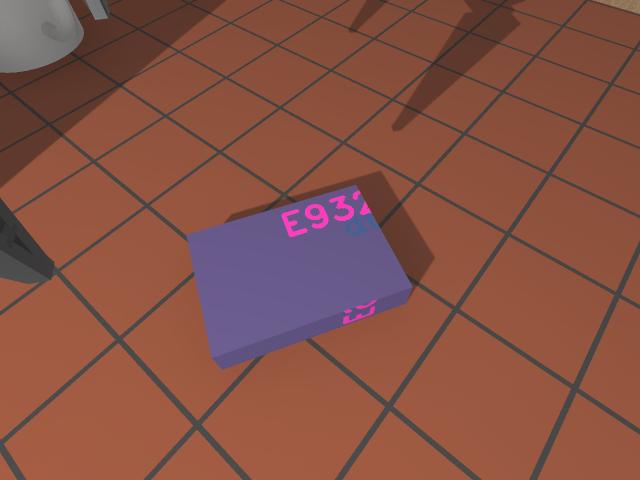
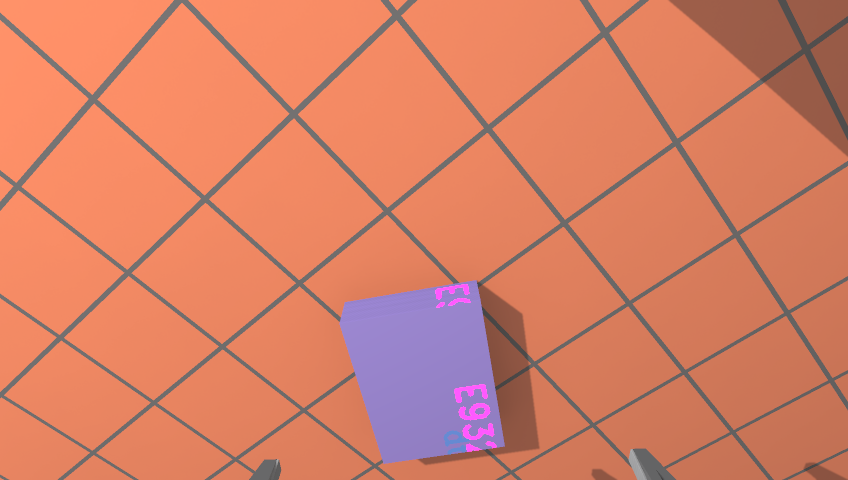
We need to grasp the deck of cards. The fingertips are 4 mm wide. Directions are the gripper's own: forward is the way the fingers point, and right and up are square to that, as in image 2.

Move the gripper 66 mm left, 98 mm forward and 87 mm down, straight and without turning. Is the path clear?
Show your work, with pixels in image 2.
Path of the gripper's tip: (454, 459) to (315, 427)
Height above the table: 98 mm to -1 mm
After 122 mm, a finger hits the deck of cards at (427, 431).
Answer: No.
